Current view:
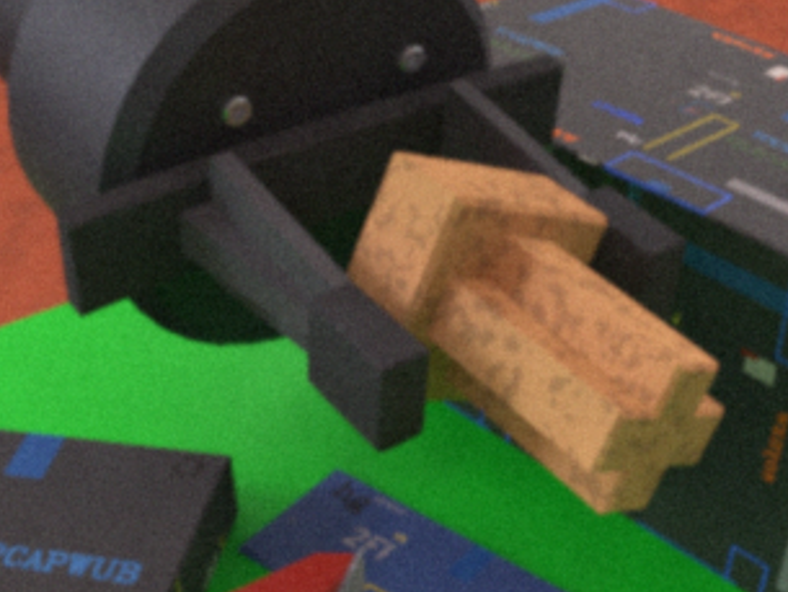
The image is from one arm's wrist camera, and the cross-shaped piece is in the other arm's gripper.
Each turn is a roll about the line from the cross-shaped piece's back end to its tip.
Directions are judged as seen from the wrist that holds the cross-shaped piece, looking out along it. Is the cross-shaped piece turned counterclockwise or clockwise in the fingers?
counterclockwise
